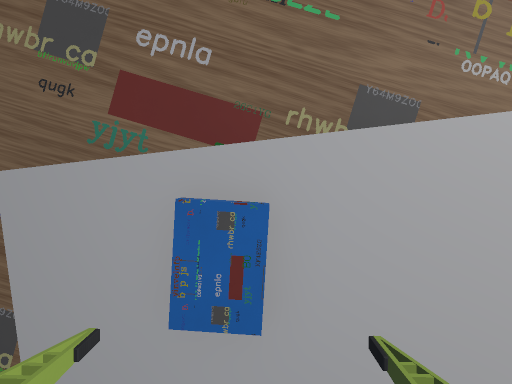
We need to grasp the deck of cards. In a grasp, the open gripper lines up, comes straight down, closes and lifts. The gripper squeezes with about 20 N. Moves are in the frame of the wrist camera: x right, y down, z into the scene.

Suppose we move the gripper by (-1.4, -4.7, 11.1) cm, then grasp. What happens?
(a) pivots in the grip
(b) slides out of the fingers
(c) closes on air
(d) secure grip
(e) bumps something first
d
